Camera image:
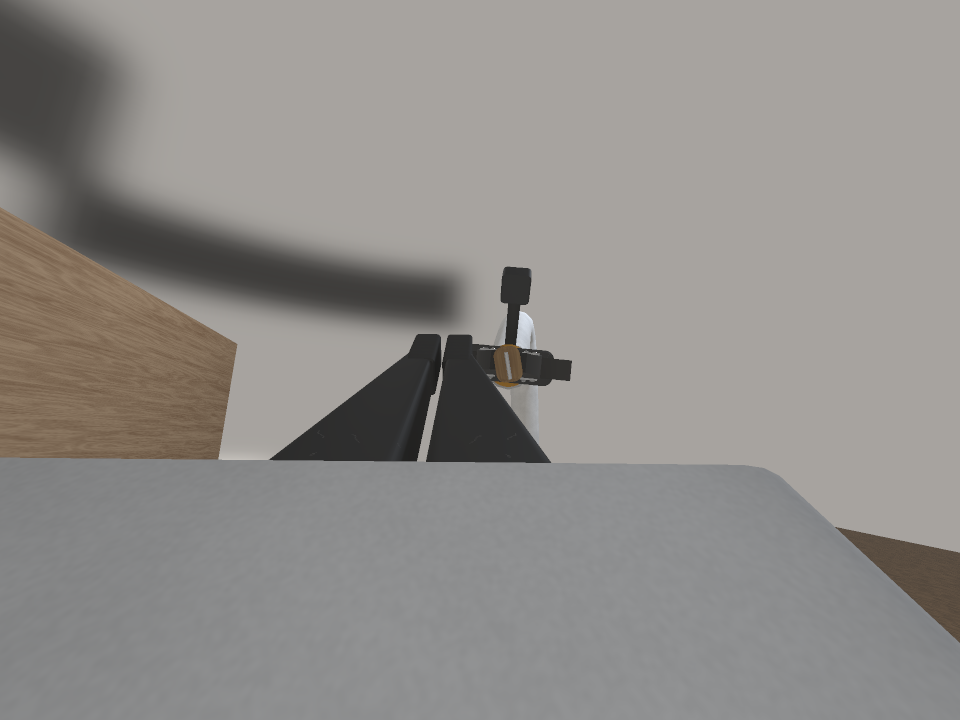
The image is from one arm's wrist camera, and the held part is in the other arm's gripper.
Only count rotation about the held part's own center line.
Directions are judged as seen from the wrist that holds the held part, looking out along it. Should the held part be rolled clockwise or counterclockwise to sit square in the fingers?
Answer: Counterclockwise

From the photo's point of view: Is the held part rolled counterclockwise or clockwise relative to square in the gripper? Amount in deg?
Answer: Counterclockwise, 14.5 deg

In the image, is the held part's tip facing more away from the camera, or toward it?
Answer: Toward
